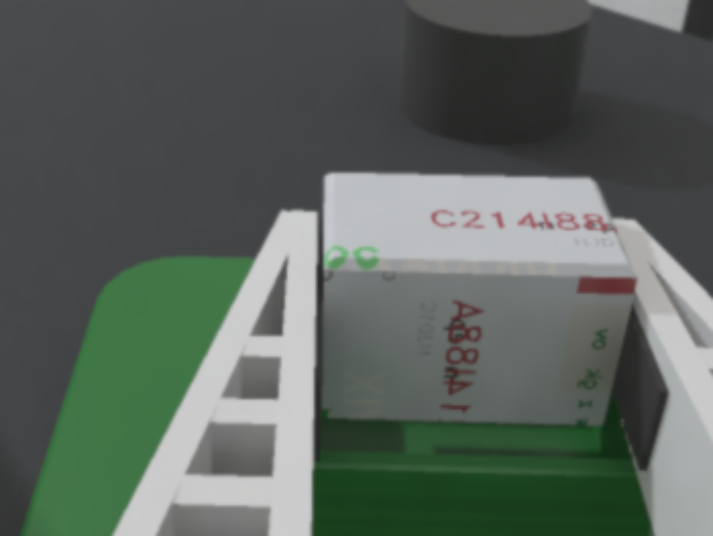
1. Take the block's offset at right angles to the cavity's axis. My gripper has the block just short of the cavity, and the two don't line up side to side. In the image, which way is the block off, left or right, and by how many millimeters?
Left, 1.5 mm

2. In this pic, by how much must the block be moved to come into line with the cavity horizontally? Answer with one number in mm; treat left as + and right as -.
-1.5 mm
